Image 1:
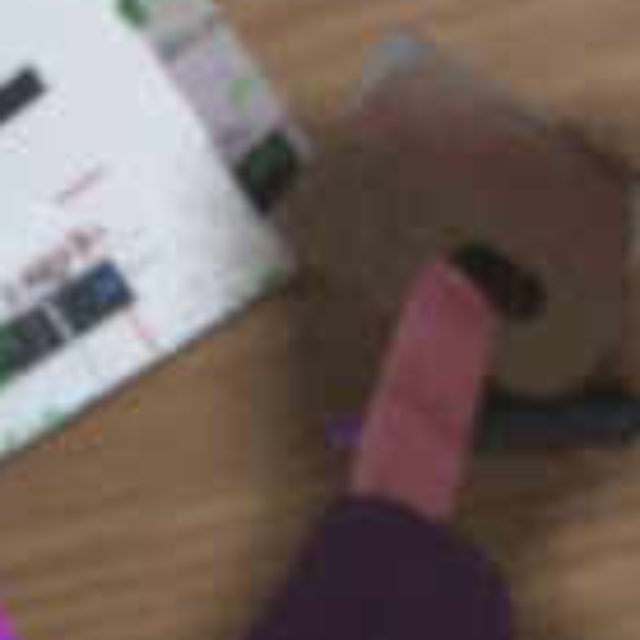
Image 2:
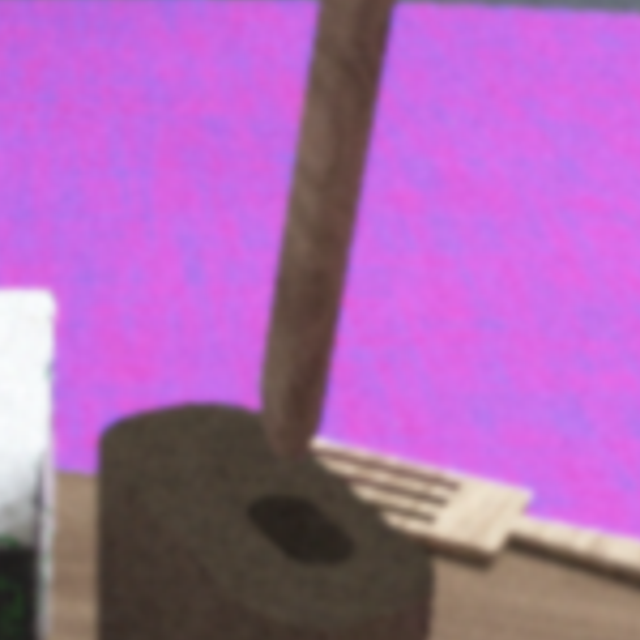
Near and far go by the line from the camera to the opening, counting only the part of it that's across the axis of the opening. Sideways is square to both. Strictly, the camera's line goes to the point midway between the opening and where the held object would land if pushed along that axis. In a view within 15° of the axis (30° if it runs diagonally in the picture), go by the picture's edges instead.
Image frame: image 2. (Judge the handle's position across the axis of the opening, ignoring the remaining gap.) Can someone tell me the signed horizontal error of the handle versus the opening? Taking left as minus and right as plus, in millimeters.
-2.2 mm
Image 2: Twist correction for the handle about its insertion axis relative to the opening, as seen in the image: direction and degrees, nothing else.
counterclockwise 14°
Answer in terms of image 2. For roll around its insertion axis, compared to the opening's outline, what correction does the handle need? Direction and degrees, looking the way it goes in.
Counterclockwise 14°
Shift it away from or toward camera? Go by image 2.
Toward
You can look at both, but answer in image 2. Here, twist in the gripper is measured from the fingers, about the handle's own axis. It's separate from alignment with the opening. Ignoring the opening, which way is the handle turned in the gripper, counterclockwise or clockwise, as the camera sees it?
It's turned clockwise in the gripper.
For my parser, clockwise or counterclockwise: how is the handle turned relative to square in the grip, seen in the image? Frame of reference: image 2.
clockwise
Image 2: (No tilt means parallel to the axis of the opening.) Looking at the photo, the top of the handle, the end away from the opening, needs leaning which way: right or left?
left
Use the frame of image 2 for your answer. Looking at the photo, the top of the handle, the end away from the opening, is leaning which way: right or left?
right
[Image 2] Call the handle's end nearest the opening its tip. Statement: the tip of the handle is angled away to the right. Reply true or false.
false
